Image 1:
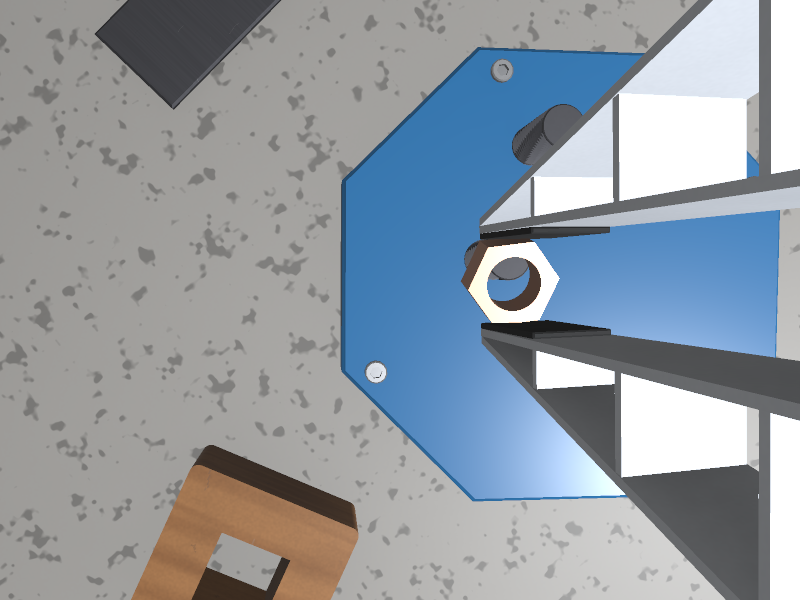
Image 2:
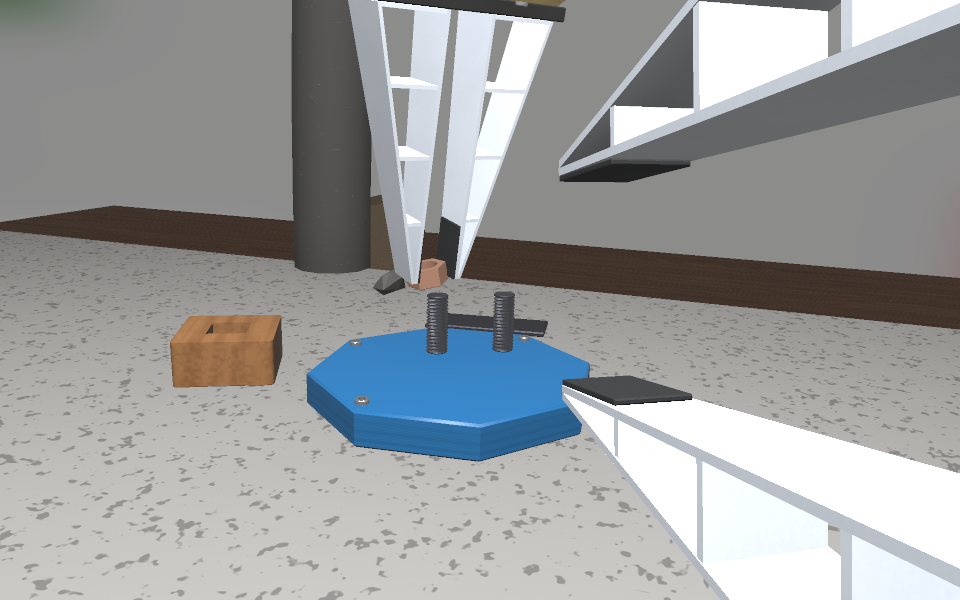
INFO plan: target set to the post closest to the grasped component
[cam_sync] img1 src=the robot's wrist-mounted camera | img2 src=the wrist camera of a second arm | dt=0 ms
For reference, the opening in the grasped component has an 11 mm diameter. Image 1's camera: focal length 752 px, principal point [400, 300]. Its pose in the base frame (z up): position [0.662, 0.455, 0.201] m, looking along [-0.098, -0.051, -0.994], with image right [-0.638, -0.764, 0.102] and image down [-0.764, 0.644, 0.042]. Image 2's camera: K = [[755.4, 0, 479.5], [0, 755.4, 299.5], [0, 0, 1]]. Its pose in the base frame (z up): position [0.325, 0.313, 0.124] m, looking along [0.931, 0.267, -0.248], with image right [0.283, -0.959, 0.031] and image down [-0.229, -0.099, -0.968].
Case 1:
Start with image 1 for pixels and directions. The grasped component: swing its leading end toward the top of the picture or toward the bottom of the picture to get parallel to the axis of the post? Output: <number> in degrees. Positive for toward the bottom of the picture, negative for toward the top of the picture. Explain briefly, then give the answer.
Leading end at [503, 275]
10 mm back along its center line: [516, 285]
If it were straight, that would be at [516, 276]
The difference has a component of 9.9 px toward the bottom of the picture
At about 5.1 px/mm, that's 9.9 / 5.1 = 1.9 mm
Its back end leans asin(1.9 / 10) = 11° that way, so its leading end points toward the top of the picture
Answer: +11
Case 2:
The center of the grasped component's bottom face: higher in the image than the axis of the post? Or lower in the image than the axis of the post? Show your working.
Leading end at [503, 275], post at [509, 257]
Gap along the axis ≈ 5.3 mm
Pushed straight on, it lands at [498, 275]
Its miss has a component of 17.4 px toward the bottom of the picture
Scale that way ≈ 4.63 px/mm
Offset = 17.4 / 4.63 = 3.8 mm
Answer: Lower
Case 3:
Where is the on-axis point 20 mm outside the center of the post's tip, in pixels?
[534, 256]
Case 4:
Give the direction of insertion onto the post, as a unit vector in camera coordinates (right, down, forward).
[-0.10, -0.04, 0.99]
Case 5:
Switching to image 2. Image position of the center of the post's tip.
[437, 294]
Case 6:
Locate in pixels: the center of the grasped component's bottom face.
[428, 283]
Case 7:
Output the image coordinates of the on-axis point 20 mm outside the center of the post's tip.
[438, 251]
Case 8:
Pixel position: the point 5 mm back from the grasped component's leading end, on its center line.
[426, 272]
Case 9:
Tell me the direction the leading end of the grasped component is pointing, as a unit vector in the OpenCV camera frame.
[0.13, 0.93, 0.35]
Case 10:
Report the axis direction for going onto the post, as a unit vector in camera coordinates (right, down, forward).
[-0.03, 0.97, 0.25]
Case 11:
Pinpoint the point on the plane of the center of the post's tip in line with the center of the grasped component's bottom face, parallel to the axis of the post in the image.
[427, 294]
